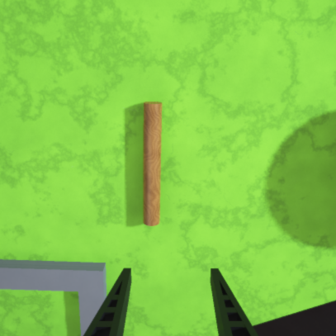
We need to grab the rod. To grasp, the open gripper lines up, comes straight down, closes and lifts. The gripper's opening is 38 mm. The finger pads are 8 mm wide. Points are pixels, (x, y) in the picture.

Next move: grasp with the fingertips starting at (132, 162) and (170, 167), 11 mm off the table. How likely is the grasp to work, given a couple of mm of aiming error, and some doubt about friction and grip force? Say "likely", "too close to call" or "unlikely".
too close to call
